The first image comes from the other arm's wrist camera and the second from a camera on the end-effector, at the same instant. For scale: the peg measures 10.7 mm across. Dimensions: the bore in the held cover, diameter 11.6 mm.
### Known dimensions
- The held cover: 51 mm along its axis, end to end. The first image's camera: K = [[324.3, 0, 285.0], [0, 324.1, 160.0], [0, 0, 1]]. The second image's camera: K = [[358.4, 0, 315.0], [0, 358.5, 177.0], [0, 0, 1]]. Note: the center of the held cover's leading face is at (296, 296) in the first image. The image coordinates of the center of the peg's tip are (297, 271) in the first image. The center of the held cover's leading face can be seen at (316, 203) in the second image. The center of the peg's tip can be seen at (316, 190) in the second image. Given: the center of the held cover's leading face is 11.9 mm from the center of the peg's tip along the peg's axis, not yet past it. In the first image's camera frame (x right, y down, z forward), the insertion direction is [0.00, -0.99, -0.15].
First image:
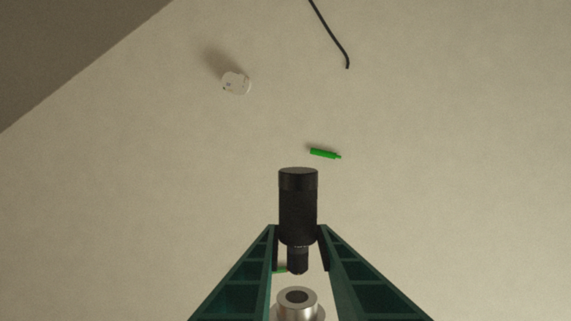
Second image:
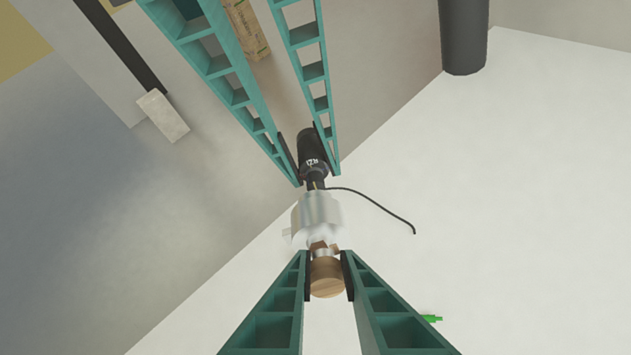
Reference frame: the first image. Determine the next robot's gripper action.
Move the held cover 0.23 cm to the far side. Then guide it straight on.
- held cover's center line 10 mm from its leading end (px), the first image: (296, 315)
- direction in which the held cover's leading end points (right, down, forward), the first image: [-0.01, -0.99, -0.15]
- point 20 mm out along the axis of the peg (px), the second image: (319, 216)
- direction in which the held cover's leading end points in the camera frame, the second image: [-0.09, -0.66, 0.75]
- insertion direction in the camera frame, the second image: [-0.08, -0.65, 0.75]
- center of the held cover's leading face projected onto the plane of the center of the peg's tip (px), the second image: (314, 188)
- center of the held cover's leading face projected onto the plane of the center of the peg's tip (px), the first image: (297, 274)

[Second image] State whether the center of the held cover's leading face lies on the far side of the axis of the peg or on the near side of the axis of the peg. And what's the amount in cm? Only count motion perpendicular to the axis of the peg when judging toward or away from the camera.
0.21 cm to the near side

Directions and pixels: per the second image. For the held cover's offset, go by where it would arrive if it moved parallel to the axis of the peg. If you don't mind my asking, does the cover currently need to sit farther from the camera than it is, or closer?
farther
